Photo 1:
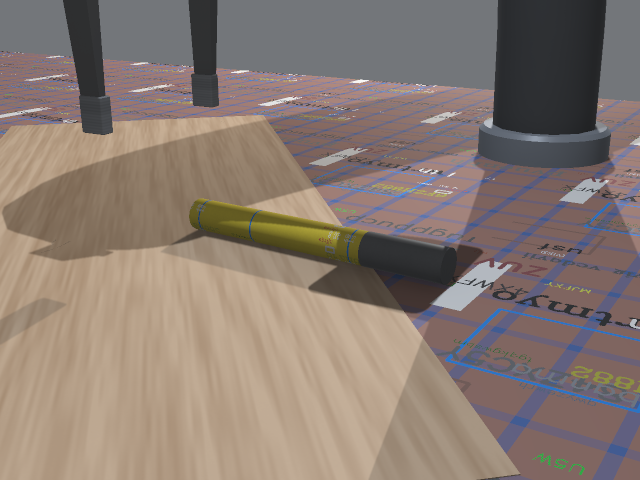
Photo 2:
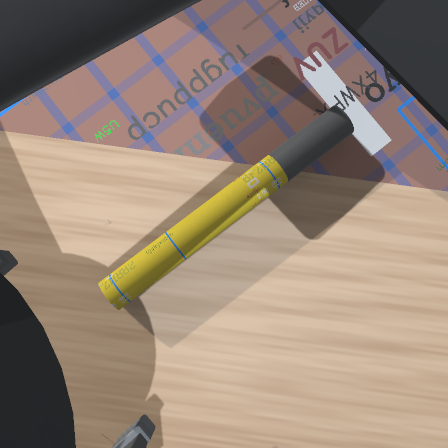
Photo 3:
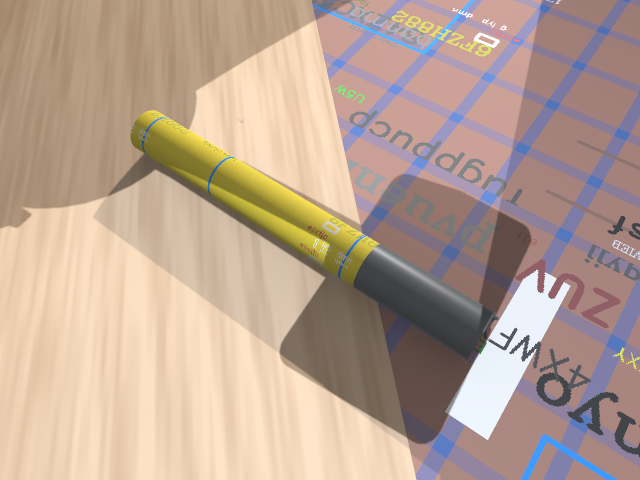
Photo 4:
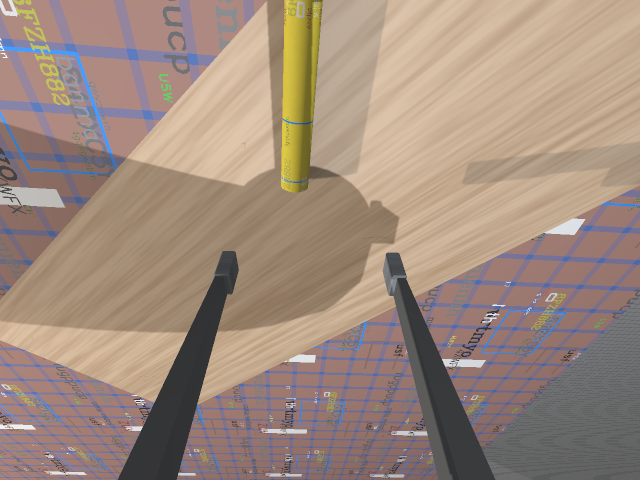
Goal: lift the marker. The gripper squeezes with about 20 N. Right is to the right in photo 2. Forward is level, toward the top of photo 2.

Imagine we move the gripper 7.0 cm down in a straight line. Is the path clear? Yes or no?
No
